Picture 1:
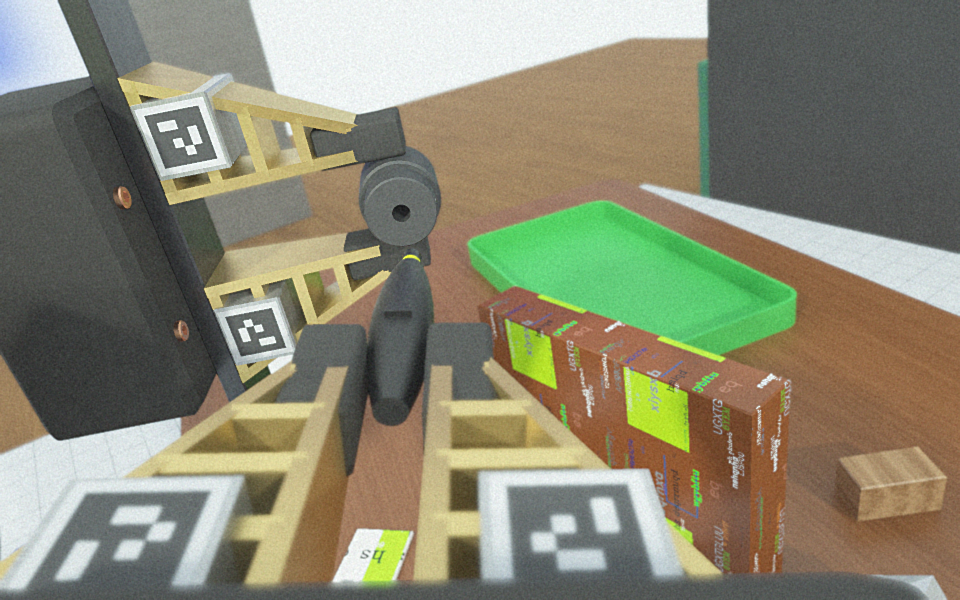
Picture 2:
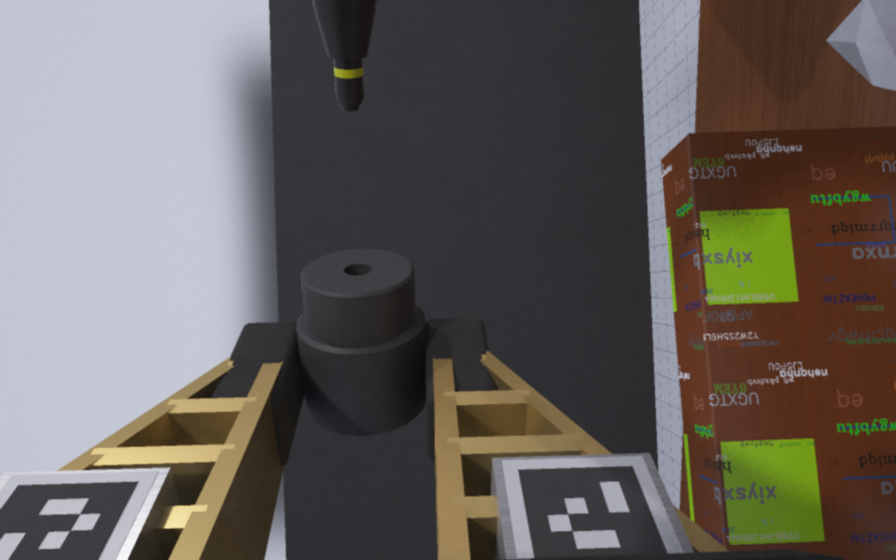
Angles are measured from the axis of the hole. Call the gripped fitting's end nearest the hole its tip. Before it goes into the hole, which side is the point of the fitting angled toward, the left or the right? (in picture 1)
It's angled toward the right.

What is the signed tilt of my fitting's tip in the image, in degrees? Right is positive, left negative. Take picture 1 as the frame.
6°

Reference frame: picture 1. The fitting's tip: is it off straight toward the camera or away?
Toward, by 2°.

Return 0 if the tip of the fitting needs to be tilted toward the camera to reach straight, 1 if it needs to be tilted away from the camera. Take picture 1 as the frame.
1

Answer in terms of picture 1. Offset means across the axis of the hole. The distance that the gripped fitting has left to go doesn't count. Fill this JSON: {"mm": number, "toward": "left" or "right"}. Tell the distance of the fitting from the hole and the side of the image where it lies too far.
{"mm": 1.5, "toward": "right"}
